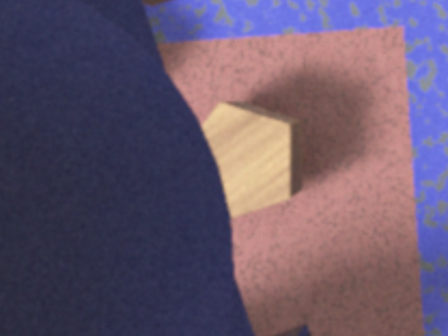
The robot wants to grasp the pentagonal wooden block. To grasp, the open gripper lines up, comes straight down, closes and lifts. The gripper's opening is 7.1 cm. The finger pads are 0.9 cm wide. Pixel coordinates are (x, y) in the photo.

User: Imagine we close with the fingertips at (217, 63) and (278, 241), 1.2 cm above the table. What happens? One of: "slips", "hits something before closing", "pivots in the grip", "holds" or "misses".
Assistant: holds
